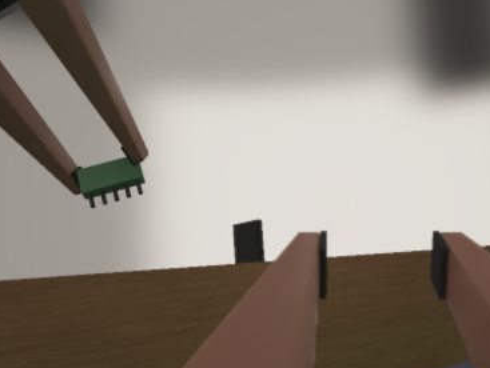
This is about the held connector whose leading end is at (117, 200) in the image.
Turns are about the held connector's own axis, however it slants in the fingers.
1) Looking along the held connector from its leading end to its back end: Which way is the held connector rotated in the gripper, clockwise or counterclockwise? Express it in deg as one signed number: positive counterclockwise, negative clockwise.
-23
